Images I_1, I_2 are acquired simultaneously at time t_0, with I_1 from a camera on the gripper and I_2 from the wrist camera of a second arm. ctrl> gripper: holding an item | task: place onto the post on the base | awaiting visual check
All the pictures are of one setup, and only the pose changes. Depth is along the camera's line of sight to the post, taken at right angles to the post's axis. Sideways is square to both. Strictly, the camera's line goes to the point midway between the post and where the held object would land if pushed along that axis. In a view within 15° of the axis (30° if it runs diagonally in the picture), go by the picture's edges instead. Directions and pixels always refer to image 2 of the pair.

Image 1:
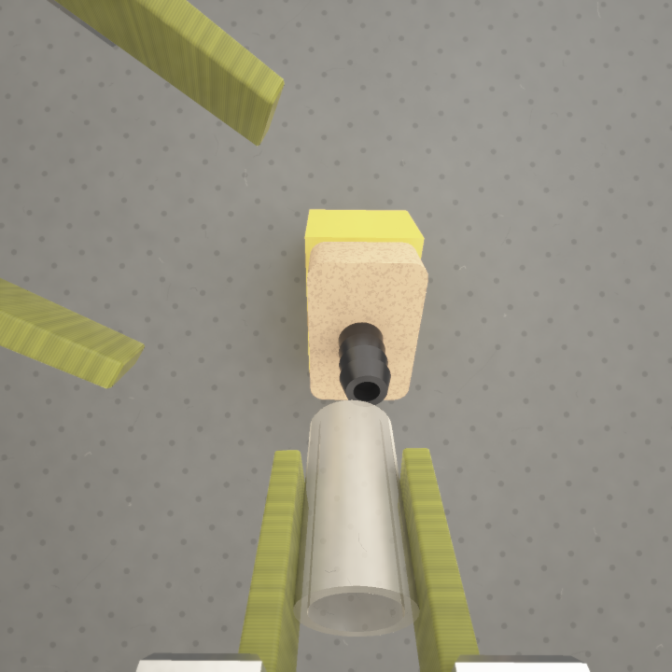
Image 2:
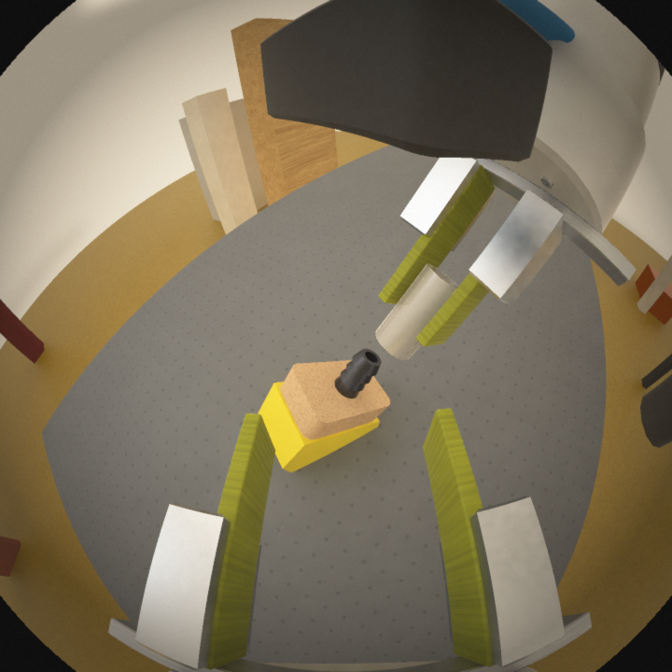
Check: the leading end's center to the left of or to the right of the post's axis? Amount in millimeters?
4.6 mm right
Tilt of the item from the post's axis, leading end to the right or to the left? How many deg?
1° left
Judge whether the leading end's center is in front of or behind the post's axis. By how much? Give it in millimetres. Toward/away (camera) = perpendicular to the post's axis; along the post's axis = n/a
3.6 mm in front
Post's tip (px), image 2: (371, 357)
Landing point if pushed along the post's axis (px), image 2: (375, 365)
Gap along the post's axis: 15.9 mm

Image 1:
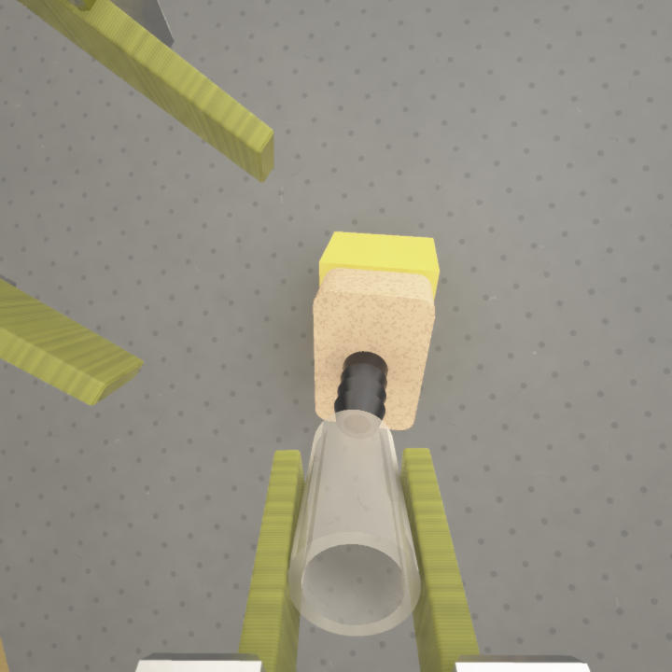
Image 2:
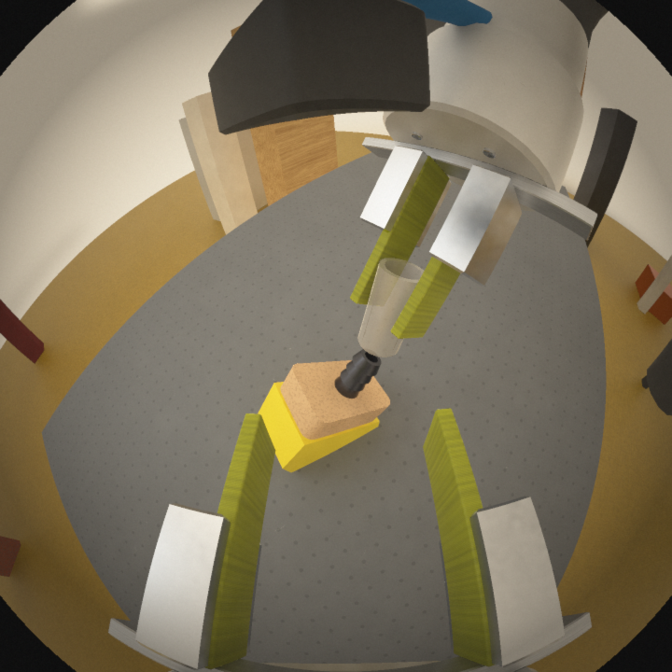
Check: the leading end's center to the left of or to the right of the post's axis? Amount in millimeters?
1.8 mm left
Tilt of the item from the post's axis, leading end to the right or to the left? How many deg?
14° right
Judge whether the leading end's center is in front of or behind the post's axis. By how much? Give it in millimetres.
3.6 mm in front
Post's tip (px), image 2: (371, 357)
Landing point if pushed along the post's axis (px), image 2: (366, 357)
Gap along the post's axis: 11.4 mm

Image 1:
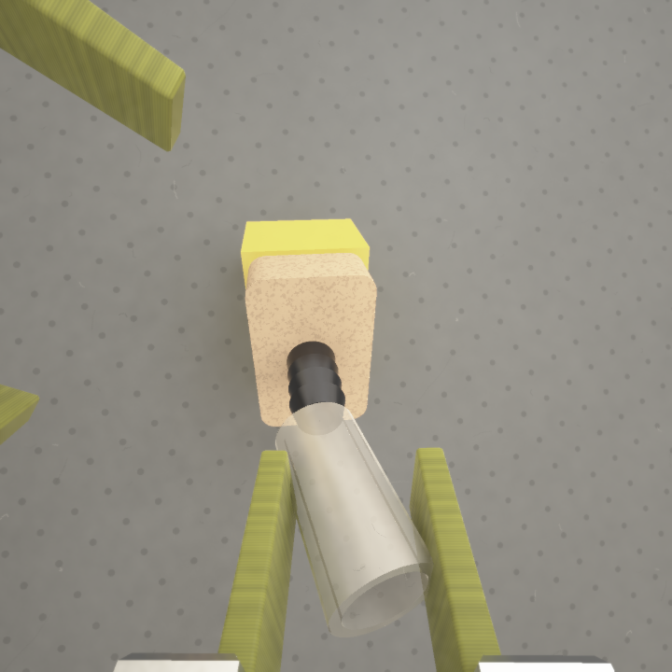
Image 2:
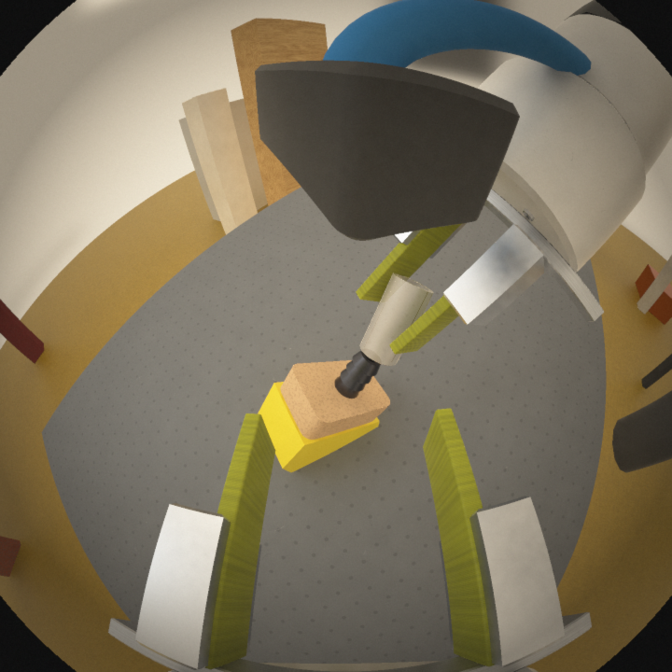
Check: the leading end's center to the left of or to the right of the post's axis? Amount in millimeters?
1.8 mm right
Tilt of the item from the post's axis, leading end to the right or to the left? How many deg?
11° right
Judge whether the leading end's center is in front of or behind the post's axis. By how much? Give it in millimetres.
0.3 mm in front
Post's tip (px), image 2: (371, 357)
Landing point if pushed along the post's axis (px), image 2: (373, 359)
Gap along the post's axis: 4.5 mm

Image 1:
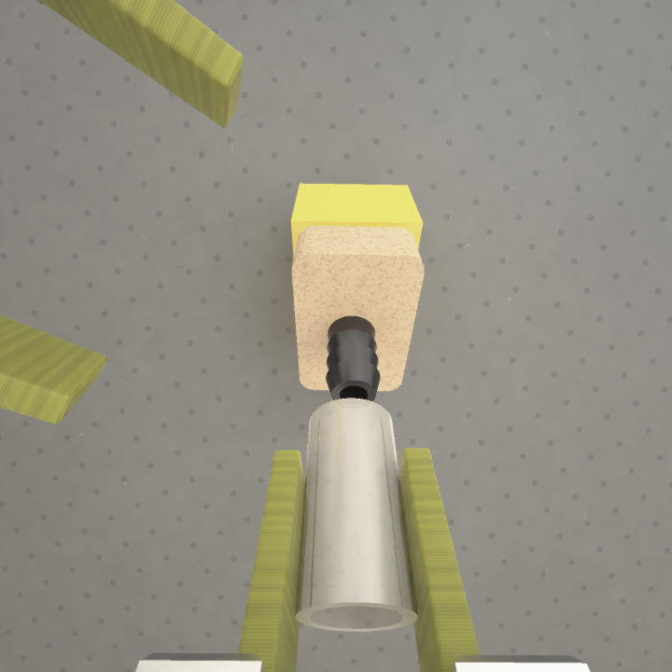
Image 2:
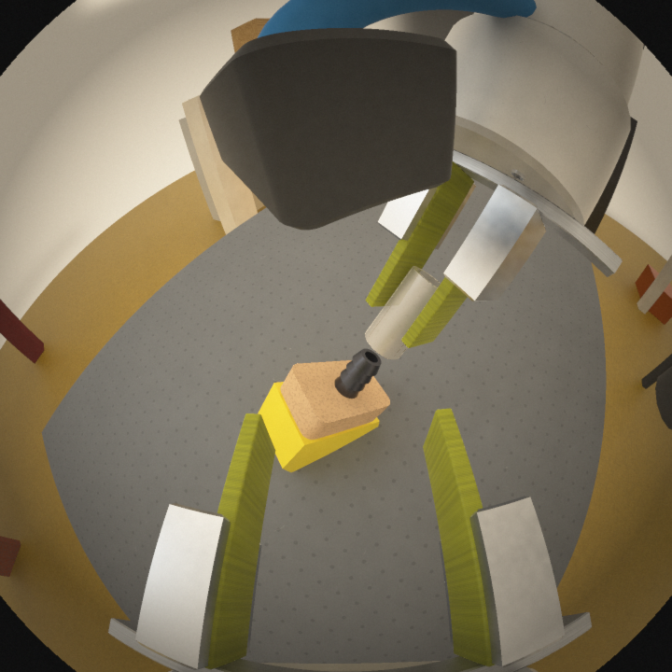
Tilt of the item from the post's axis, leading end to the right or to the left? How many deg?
0°
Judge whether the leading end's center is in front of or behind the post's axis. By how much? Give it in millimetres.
1.7 mm in front
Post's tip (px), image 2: (371, 357)
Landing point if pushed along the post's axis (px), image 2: (371, 358)
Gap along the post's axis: 10.9 mm

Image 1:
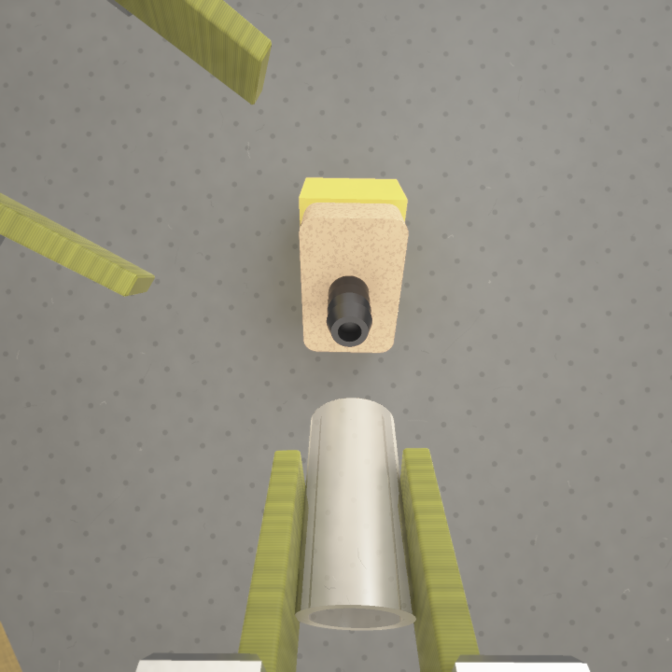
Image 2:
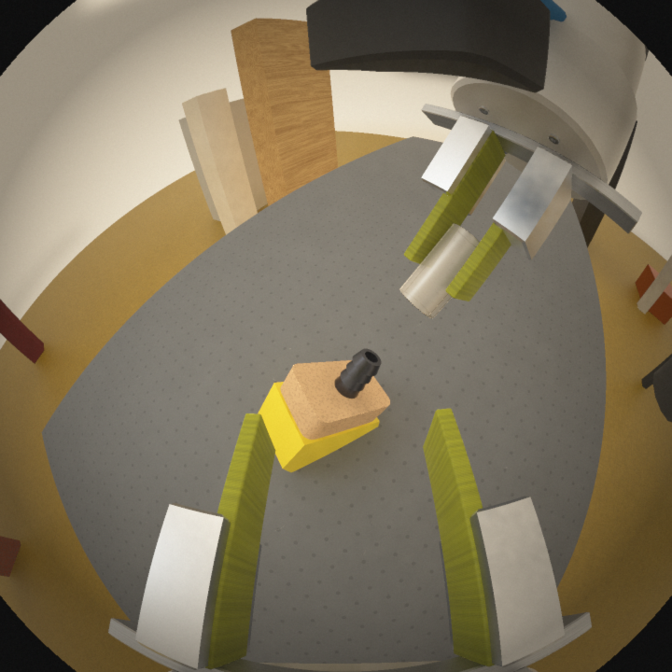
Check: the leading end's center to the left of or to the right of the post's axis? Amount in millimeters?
1.3 mm right
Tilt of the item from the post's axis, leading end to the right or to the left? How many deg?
4° left
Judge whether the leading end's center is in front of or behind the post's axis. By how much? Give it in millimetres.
2.7 mm behind
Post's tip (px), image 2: (371, 357)
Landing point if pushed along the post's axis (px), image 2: (374, 356)
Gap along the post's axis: 38.2 mm
